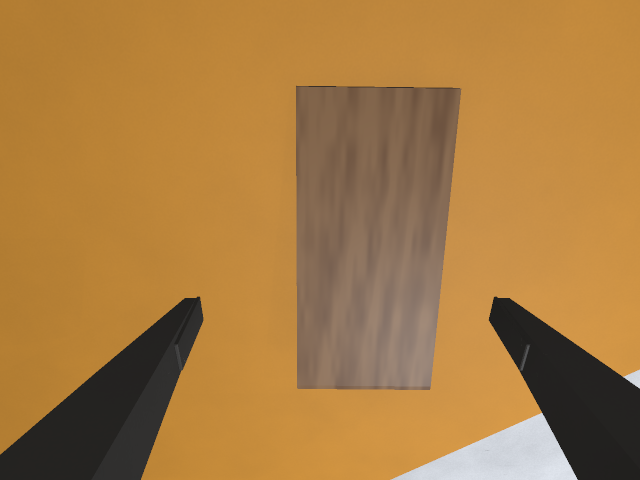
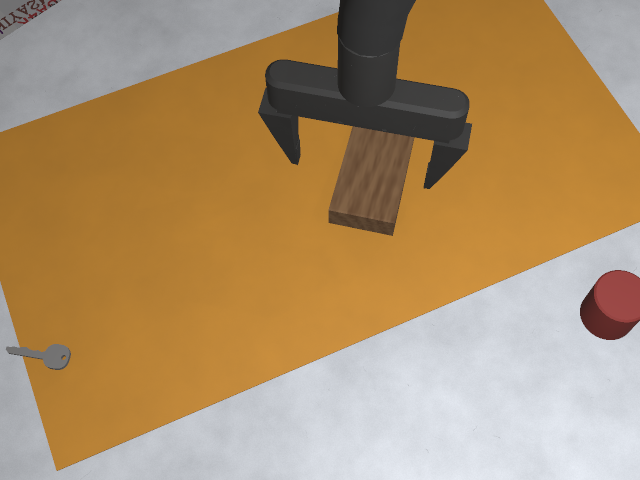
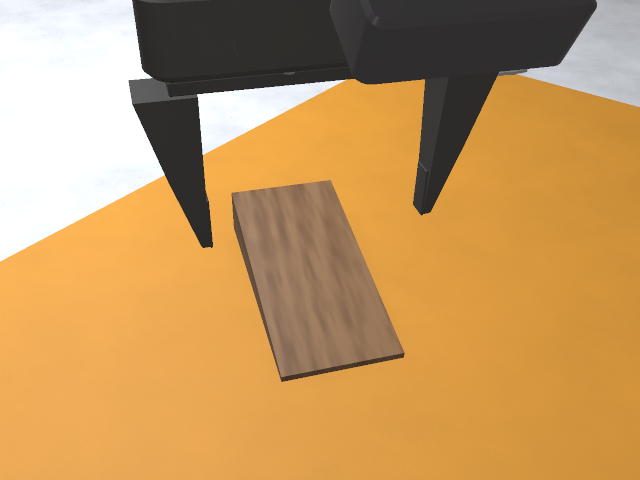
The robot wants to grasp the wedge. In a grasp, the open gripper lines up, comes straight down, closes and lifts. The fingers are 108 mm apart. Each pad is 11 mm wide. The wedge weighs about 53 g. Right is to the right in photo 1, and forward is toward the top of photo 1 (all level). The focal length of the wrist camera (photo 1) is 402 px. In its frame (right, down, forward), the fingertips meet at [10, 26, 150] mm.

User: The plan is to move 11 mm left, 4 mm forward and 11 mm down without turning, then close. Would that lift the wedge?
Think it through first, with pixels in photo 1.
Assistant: Open fingertips: [180, 283] and [454, 283]
Their height above the table: 13 mm
Way in: clear.
The fingers overlap it by 3 mm from their tips.
Width at the pads: 55 mm
Once gripped, the pads press on it head-on.
Weight: about 53 g
Center of mass: [366, 281], 3 mm horizontally from the middle of where it's gripped
The pads can hold that.
Answer: Yes.

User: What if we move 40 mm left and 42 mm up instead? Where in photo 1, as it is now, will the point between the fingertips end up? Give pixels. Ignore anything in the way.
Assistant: [213, 396]

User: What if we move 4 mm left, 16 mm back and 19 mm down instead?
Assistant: [334, 312]

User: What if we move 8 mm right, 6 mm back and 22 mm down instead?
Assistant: [361, 289]
